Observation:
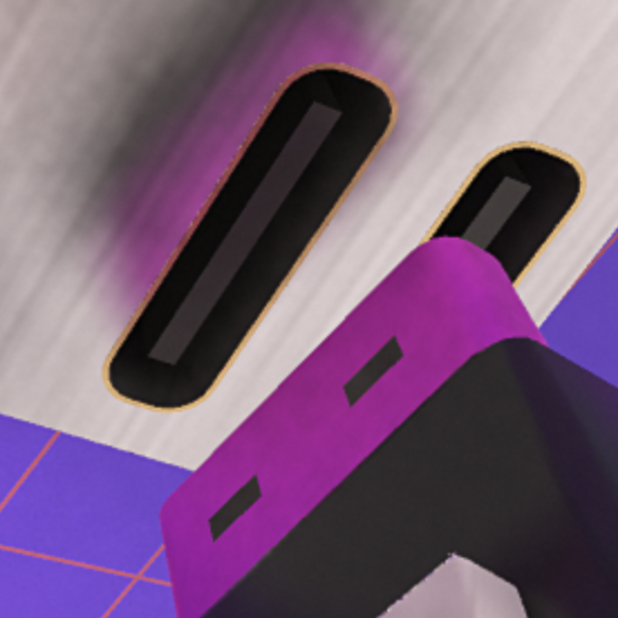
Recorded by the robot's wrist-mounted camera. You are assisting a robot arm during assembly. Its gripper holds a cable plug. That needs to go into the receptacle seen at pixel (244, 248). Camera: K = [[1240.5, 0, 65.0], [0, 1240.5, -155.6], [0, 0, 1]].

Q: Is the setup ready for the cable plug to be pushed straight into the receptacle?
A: Not yet. Roll the cable plug 10° anticlockwise, as seen from its rear end. Move the cable plug 1.7 mm to the left and 6.1 mm nearer to the camera. Then slide it straight in.
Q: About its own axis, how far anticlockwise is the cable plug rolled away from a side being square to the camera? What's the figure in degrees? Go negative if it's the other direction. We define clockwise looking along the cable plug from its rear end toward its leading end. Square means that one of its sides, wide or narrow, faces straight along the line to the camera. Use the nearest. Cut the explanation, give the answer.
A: 35
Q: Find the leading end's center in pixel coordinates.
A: (324, 399)
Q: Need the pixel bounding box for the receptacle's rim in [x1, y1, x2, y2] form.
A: [109, 68, 390, 407]
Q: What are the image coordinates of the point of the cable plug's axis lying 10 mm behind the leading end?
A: (380, 559)
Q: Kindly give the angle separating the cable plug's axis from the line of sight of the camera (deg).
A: 49
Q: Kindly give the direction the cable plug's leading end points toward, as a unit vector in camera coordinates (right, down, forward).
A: [-0.09, -0.39, 0.92]
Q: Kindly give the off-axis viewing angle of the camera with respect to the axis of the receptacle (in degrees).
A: 43
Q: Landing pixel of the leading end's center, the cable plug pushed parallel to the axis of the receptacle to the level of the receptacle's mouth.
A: (293, 312)
